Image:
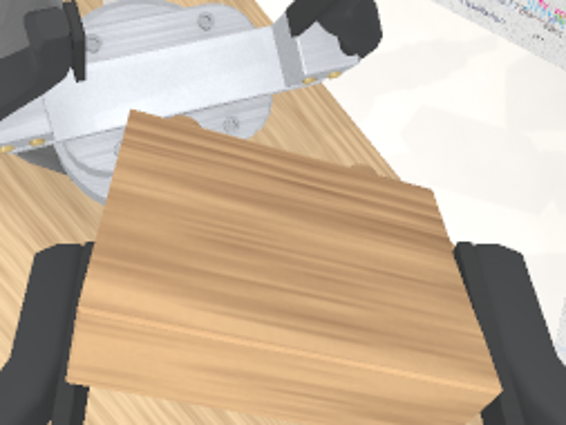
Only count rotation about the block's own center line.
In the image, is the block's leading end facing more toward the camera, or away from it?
Away

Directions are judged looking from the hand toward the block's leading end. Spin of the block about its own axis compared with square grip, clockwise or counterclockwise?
Clockwise

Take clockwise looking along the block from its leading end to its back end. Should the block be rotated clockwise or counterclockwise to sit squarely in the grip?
Clockwise

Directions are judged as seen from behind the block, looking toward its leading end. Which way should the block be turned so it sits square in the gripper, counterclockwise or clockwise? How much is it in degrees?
17° counterclockwise
